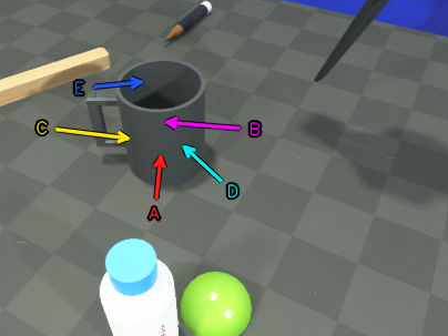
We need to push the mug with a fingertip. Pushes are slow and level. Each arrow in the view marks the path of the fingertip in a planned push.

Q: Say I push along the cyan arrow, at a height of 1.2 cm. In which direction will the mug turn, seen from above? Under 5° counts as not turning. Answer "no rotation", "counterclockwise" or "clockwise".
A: counterclockwise
